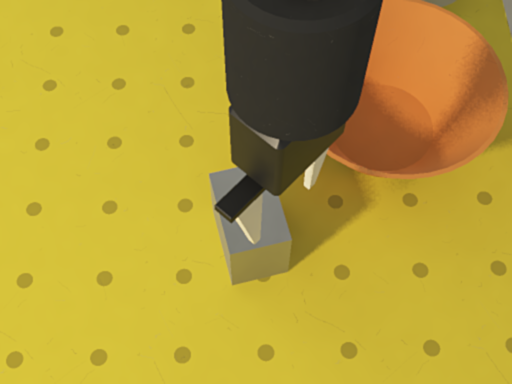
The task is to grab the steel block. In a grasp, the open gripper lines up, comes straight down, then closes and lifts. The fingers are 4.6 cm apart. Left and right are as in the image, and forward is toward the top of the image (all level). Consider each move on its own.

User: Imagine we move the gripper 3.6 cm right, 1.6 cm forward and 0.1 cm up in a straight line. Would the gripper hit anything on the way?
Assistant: No

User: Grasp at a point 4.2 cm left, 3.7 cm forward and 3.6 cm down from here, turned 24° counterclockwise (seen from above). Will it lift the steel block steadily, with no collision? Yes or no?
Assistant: No

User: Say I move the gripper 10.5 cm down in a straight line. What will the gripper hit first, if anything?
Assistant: The table
